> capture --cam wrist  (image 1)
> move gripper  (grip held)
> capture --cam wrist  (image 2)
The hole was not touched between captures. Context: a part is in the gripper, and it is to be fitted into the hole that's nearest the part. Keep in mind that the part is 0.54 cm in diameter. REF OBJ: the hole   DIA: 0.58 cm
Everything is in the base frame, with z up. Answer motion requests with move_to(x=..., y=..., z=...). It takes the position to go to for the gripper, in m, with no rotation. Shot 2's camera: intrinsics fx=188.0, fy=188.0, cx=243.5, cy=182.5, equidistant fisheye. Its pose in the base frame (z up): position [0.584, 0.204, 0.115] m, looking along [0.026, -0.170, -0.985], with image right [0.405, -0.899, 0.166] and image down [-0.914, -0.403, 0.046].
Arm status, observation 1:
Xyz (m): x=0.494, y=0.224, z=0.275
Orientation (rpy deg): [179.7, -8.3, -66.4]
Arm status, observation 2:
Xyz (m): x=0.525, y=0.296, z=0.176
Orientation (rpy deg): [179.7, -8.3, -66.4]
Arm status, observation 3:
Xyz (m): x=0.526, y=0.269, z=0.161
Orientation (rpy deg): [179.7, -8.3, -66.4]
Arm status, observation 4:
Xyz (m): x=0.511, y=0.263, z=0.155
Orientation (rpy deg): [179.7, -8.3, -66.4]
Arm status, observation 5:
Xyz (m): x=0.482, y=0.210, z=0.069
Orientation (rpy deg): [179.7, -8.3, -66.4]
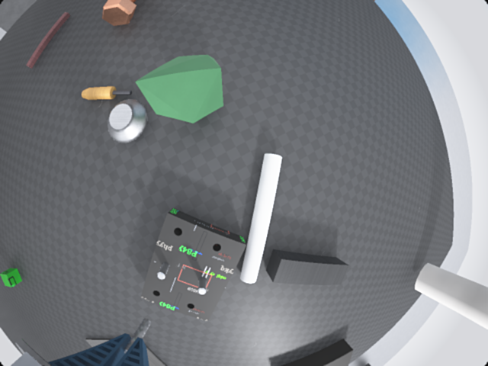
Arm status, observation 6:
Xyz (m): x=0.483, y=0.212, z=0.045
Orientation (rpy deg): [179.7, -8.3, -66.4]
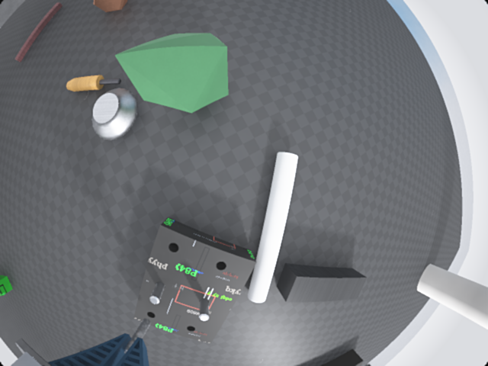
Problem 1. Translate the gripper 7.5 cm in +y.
move_to(x=0.483, y=0.287, z=0.045)

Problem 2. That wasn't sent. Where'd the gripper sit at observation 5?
x=0.482, y=0.210, z=0.069

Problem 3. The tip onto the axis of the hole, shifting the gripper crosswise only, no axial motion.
move_to(x=0.482, y=0.211, z=0.045)
